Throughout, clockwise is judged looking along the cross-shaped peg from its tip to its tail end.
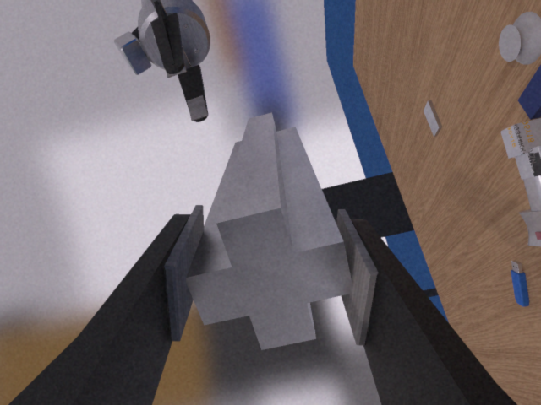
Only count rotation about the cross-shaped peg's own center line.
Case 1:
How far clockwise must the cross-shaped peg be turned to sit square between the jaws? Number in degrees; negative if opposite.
-17
